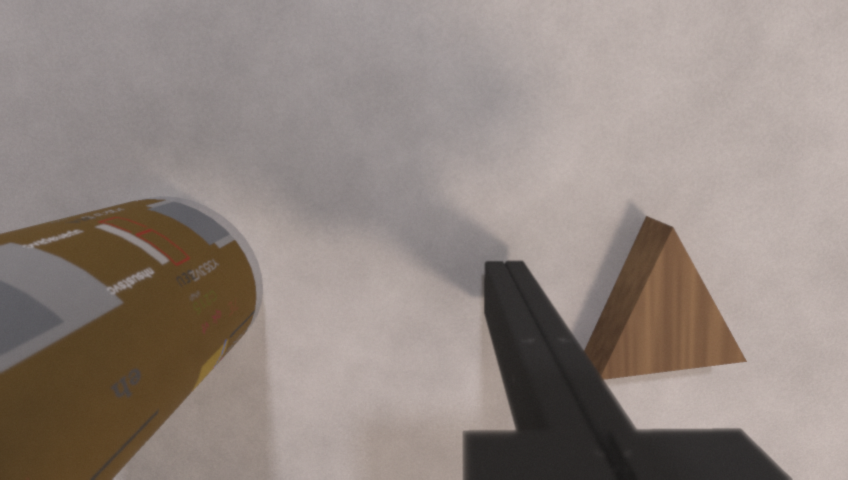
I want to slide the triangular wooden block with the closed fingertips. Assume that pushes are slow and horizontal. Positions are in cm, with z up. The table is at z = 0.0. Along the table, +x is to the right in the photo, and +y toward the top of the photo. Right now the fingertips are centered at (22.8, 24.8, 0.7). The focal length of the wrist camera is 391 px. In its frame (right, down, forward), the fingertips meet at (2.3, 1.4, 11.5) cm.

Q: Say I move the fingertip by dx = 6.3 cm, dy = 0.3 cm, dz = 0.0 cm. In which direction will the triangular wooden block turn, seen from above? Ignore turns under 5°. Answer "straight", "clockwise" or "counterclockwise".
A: clockwise
